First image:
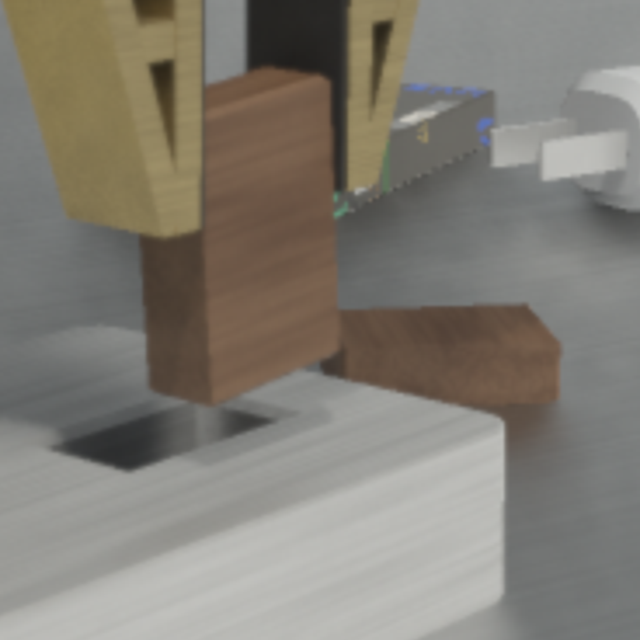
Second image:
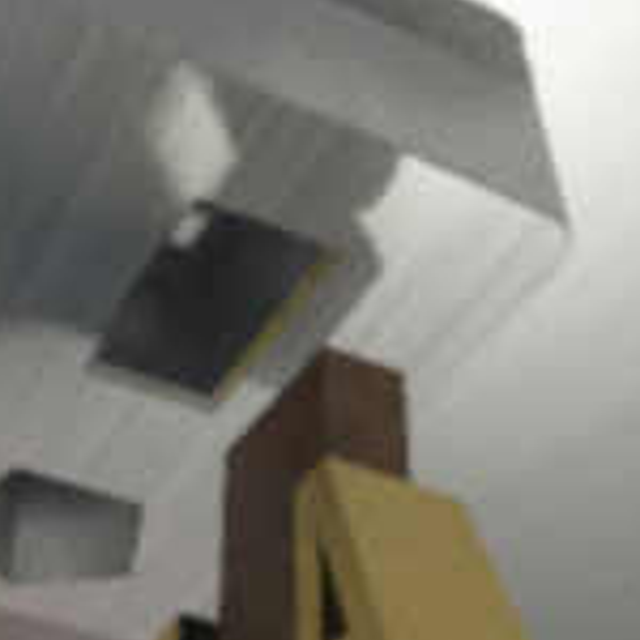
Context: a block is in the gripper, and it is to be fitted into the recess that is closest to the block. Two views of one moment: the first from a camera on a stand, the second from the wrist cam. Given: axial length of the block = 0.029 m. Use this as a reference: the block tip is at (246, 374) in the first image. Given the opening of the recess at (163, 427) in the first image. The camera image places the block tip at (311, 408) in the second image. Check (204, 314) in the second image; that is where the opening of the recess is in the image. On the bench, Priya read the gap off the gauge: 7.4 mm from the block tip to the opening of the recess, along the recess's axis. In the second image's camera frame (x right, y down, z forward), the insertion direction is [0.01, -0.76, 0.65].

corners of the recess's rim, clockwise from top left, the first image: (33, 441), (195, 390), (289, 413), (128, 467)
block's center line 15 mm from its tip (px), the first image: (238, 227)
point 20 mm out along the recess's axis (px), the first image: (161, 233)
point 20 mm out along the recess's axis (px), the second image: (201, 488)
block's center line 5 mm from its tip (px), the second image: (311, 453)
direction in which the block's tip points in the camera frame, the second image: [0.03, -0.80, 0.59]
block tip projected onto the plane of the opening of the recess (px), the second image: (308, 348)
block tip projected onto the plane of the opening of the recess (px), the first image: (246, 447)
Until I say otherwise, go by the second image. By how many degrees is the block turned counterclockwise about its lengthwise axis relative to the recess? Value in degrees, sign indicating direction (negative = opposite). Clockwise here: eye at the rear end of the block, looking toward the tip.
0.0
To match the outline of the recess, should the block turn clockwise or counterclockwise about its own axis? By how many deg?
0.0 degrees
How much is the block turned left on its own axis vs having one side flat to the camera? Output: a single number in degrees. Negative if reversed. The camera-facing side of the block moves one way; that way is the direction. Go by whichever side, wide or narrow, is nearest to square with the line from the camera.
-30.0
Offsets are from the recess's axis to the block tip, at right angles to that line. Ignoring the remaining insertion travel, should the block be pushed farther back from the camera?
No.
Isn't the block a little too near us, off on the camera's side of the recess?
No
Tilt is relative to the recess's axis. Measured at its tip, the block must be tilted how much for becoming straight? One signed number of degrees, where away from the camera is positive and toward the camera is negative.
+4.0°
